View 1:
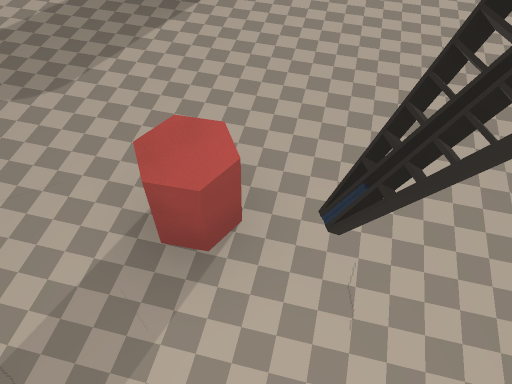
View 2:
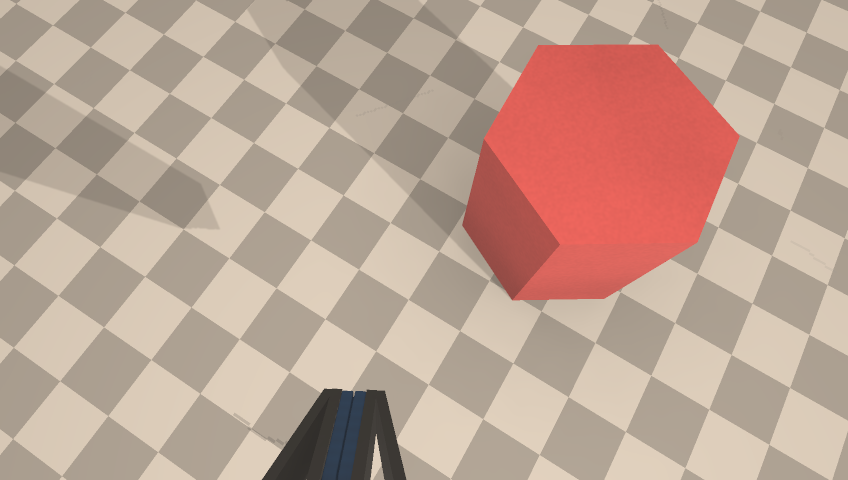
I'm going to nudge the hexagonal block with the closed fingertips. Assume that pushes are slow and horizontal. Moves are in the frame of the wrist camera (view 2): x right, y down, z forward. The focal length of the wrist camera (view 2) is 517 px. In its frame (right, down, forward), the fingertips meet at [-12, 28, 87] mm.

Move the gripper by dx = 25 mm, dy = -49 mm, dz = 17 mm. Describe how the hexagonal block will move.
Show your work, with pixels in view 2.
The push goes from [354, 407] to [490, 133].
In view 2, it goes mostly up.
The center of mass is at [575, 188]. Projected to the push's height, it's at [593, 163].
The push's line passes left of the center of mass.
Pushing up, left of the center of mass, turns it clockwise.
Answer: It slides, and turns clockwise by about 25° (seen from above).
